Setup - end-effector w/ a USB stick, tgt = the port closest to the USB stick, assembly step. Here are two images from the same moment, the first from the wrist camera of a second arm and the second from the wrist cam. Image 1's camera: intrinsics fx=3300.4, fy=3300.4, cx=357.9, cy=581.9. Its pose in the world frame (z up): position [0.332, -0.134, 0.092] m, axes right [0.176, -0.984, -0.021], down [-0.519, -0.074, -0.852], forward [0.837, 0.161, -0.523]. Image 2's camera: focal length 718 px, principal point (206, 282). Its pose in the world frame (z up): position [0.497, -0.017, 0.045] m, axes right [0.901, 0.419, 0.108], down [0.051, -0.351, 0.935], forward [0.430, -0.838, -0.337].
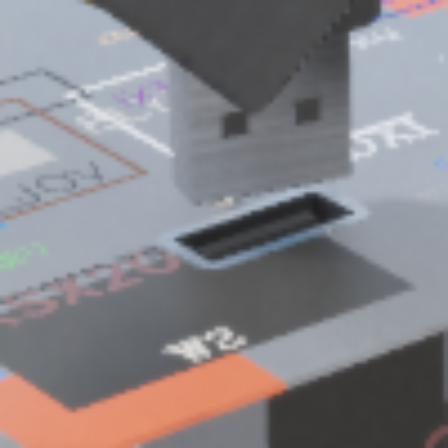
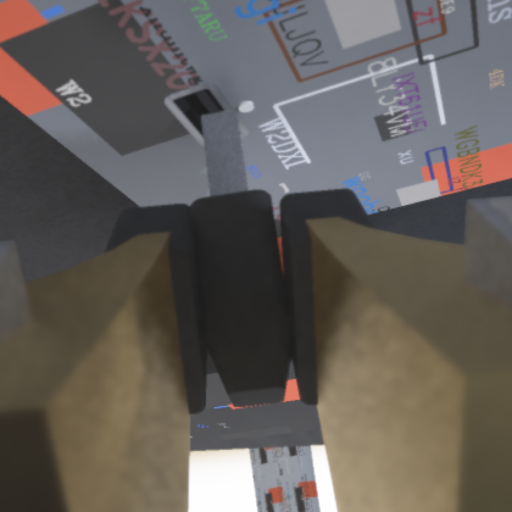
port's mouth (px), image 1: (264, 226)
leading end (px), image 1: (263, 180)
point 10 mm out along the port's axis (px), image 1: (259, 94)
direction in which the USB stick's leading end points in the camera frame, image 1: [0.02, 0.85, 0.53]
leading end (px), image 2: (223, 135)
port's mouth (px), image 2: (208, 117)
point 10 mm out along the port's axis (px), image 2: (217, 185)
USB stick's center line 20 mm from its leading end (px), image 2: (241, 278)
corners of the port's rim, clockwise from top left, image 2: (171, 99), (207, 87), (241, 133), (208, 144)
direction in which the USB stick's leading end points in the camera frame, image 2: [-0.10, -0.94, 0.34]
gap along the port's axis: 3 mm
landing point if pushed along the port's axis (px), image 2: (220, 118)
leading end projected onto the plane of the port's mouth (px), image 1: (264, 216)
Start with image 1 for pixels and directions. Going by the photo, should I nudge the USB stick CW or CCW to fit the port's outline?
Nudge it 16° CCW.
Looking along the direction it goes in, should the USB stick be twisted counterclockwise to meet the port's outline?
Yes.
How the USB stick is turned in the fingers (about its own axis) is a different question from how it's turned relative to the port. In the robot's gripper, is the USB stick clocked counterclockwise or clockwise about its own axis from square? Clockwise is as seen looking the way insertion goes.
counterclockwise
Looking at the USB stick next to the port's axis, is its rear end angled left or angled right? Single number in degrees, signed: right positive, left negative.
0
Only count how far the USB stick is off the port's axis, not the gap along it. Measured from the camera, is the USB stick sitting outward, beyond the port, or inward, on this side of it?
Outward
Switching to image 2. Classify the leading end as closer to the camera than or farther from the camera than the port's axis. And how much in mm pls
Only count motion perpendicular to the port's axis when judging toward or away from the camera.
1 mm farther
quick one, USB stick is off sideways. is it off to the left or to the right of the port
to the right
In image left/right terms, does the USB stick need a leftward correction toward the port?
Yes
